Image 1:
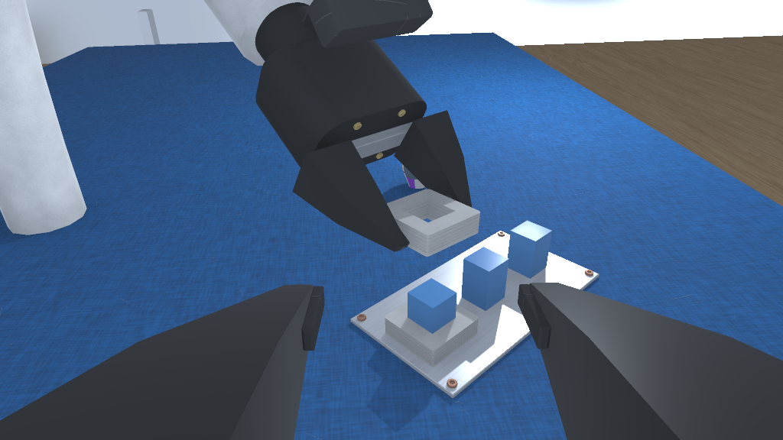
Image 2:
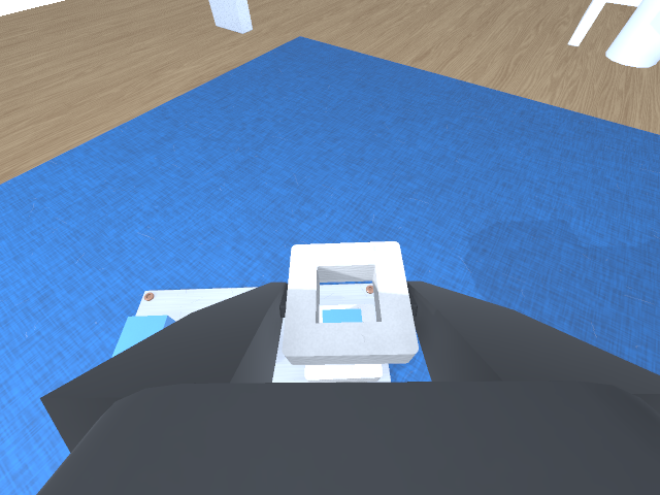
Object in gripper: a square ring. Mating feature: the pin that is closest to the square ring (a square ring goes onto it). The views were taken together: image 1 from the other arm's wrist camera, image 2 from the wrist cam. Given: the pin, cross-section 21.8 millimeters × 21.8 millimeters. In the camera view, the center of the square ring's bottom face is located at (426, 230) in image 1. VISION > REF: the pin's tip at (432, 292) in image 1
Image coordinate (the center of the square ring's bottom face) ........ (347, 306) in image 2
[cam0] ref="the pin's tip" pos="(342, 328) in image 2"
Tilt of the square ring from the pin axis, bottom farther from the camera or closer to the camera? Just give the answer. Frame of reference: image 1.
closer
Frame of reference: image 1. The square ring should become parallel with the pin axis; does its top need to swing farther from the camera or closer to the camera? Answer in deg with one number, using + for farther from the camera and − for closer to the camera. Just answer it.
-2.0
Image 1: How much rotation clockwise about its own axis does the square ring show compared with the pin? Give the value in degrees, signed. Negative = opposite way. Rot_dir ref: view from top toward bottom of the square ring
+1.6
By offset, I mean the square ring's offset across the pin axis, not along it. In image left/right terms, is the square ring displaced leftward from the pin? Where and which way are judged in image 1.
Yes
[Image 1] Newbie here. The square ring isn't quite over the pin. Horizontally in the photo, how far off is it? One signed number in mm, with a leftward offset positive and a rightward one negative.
+3.9 mm
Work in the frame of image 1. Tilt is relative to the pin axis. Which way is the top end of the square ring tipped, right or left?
It's tipped right.
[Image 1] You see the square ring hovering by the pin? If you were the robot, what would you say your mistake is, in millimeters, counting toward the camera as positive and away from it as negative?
-3.6 mm
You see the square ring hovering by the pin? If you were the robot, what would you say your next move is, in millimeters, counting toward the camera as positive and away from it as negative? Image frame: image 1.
+3.6 mm
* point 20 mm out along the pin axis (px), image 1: (432, 266)
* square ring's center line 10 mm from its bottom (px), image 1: (427, 215)
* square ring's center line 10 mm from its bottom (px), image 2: (347, 296)
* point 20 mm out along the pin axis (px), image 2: (344, 314)
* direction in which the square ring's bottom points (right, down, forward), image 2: [0.05, 0.57, 0.82]
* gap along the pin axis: 42.8 mm
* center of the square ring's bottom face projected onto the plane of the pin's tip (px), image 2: (343, 338)
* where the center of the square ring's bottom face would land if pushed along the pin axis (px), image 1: (425, 288)
